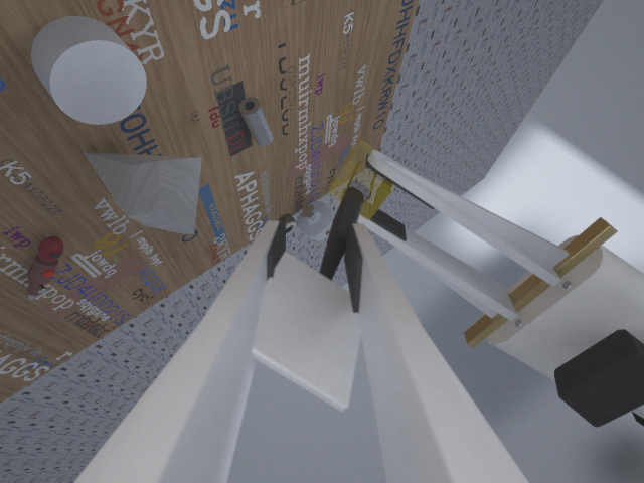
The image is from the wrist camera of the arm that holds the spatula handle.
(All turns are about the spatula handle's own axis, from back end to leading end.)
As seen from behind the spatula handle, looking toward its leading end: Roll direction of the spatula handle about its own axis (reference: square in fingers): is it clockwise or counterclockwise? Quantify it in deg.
Clockwise, 29°
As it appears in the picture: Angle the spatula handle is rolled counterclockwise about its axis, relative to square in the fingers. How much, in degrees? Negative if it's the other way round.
-29
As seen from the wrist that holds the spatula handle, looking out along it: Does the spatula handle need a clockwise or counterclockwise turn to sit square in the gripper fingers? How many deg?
Counterclockwise, 29°
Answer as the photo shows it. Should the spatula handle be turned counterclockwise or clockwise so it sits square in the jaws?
Counterclockwise
